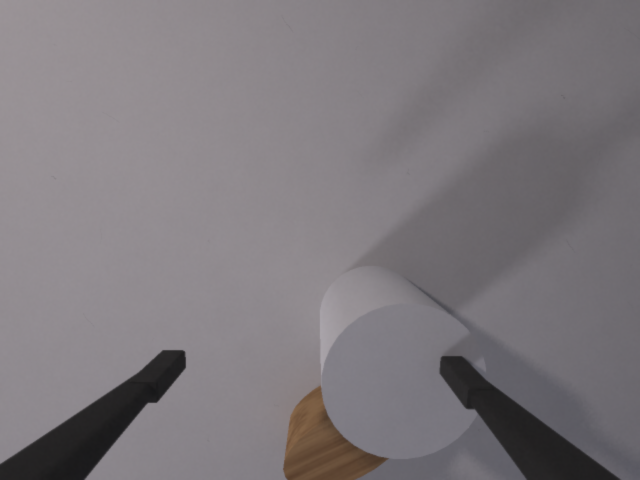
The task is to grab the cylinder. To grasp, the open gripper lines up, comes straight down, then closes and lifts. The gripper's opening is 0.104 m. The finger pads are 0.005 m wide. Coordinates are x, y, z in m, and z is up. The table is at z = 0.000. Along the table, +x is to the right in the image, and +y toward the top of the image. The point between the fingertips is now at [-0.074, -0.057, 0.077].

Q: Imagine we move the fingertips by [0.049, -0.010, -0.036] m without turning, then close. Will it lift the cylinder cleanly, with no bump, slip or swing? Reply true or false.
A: true

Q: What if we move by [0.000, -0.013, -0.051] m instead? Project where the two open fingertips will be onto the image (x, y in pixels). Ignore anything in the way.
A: [226, 334] and [402, 338]

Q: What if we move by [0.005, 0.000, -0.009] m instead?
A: [206, 349] and [441, 354]

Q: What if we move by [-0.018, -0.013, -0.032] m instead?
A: [181, 351] and [379, 355]

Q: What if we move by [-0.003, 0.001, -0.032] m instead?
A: [207, 326] and [407, 330]

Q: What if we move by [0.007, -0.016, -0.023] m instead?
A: [223, 367] and [433, 371]

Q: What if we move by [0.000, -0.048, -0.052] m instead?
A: [229, 389] and [399, 392]
